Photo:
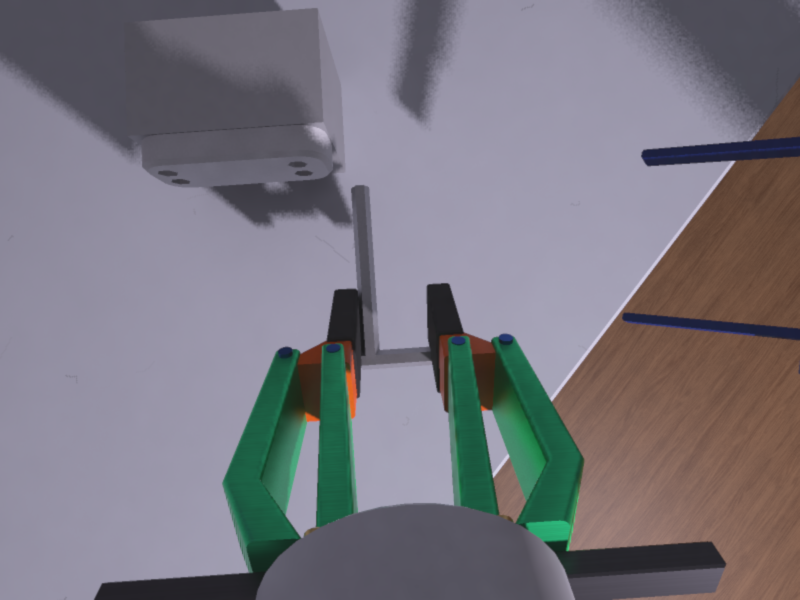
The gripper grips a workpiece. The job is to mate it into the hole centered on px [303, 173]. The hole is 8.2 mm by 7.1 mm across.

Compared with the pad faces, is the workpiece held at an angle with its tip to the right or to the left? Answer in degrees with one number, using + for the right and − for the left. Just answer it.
0
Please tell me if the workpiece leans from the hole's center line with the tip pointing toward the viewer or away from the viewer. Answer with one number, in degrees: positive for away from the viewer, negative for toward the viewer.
0
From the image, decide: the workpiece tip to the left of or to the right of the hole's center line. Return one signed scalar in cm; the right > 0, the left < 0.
2.26
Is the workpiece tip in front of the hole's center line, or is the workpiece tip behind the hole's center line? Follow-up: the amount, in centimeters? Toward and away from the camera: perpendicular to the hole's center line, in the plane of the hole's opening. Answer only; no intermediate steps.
In front, 1.32 cm
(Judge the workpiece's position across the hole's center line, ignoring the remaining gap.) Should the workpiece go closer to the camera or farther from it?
Farther
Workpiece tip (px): [360, 186]
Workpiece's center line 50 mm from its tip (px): [367, 310]
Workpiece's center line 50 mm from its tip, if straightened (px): [366, 310]
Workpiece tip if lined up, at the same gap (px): [305, 197]
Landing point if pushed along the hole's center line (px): [358, 161]
